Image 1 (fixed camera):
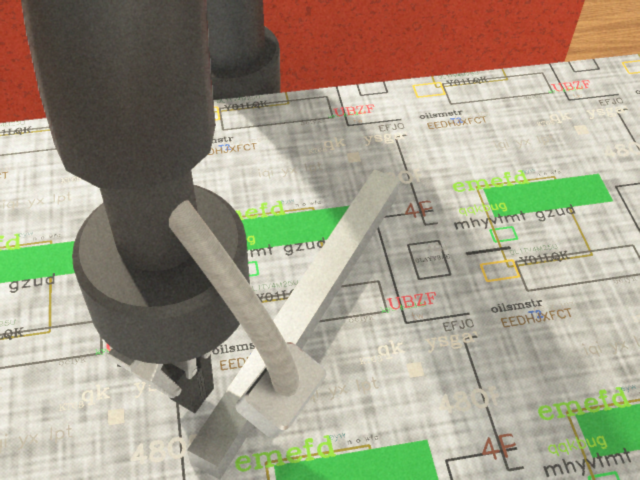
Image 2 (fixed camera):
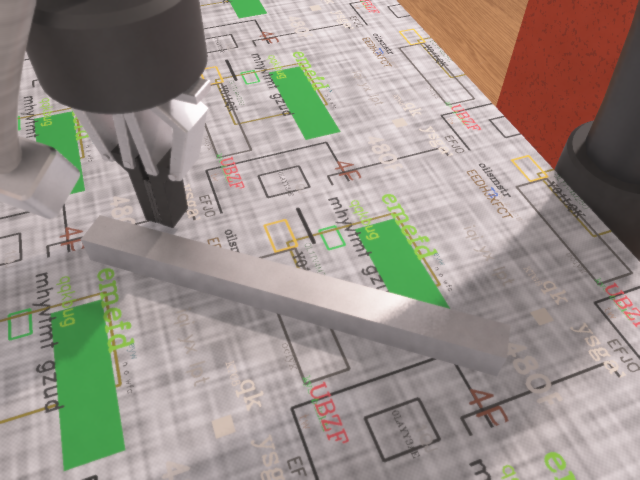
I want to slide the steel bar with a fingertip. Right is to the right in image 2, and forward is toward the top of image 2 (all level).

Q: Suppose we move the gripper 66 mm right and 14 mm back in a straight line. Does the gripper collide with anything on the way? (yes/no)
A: no
